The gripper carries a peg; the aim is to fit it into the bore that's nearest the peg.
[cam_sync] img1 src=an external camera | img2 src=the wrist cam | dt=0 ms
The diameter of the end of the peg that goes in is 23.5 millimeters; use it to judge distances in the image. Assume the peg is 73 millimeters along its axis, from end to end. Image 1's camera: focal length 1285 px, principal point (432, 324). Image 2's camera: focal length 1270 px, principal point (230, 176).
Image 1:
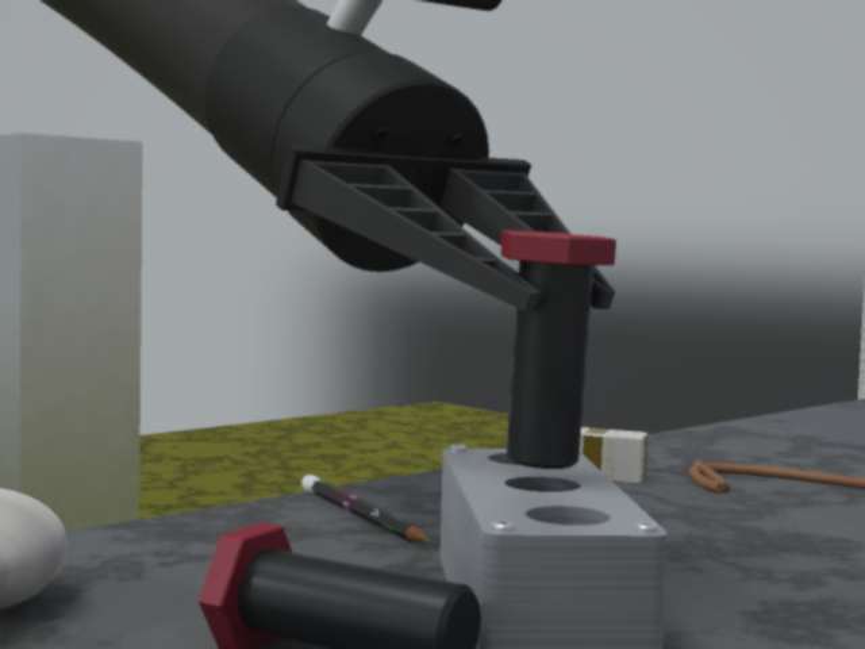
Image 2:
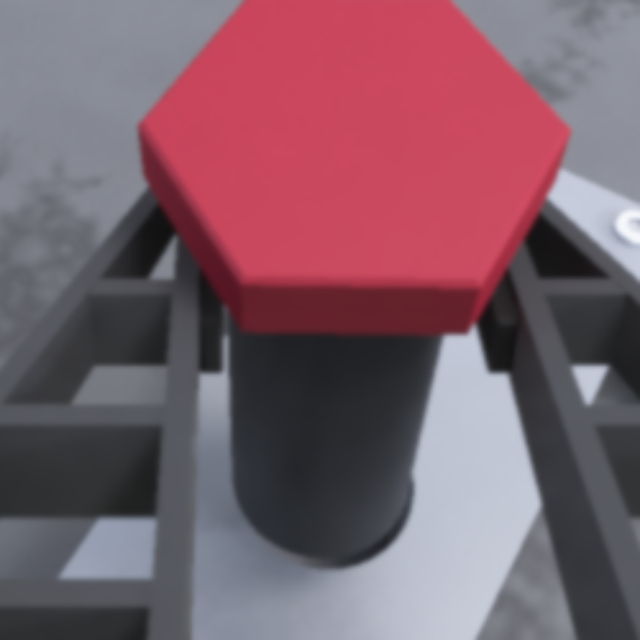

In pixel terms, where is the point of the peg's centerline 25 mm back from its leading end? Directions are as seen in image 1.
(547, 385)

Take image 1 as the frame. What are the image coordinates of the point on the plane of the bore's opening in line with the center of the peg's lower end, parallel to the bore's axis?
(541, 482)

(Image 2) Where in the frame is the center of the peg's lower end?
(319, 477)

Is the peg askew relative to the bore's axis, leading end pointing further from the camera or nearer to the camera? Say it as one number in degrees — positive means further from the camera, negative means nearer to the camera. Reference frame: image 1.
1.2

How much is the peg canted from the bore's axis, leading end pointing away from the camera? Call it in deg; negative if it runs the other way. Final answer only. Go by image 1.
1.2

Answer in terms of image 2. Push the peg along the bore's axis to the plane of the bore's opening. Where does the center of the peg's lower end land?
(316, 496)

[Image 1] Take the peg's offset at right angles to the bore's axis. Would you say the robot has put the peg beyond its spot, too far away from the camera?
Yes

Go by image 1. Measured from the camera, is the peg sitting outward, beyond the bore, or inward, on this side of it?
Outward

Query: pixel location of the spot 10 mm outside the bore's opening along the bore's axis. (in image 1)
(543, 453)

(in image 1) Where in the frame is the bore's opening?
(542, 484)

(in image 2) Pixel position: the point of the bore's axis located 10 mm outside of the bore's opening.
(330, 453)

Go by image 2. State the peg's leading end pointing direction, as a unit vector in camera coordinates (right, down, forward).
[0.01, 0.61, 0.79]

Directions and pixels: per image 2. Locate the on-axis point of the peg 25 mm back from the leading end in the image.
(328, 387)

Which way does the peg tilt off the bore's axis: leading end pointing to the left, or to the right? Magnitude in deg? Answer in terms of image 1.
left, 2.1°

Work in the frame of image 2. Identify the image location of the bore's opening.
(325, 482)

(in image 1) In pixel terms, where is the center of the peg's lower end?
(542, 462)

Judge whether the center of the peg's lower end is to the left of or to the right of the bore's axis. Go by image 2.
left
